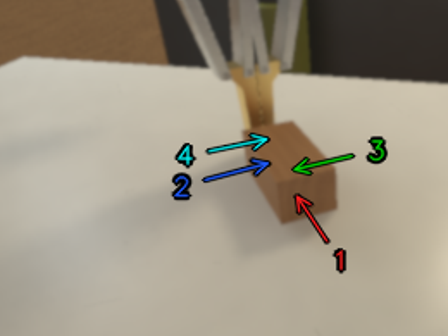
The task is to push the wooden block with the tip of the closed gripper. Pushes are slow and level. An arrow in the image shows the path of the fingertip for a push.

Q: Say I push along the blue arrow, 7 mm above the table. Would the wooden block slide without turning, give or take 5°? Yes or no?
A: No
